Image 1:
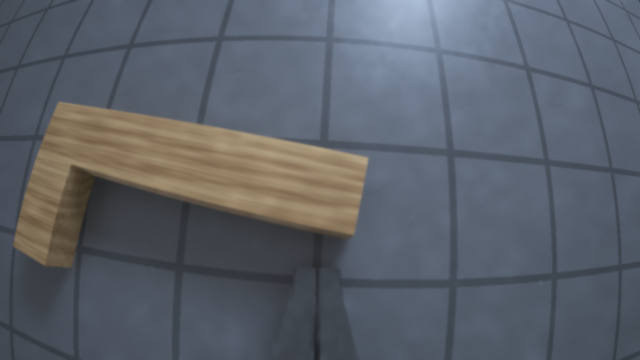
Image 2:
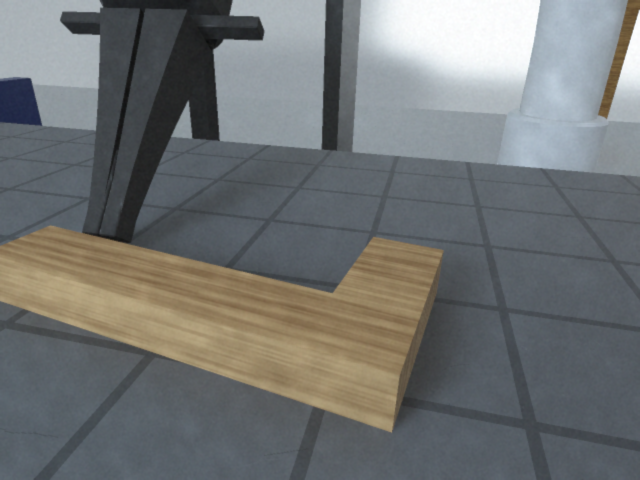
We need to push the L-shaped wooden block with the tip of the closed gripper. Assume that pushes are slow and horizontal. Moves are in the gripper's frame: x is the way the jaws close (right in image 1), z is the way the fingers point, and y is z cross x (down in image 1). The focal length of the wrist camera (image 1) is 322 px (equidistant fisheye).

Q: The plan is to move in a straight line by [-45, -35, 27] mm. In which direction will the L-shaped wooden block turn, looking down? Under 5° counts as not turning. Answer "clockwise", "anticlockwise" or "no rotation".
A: anticlockwise
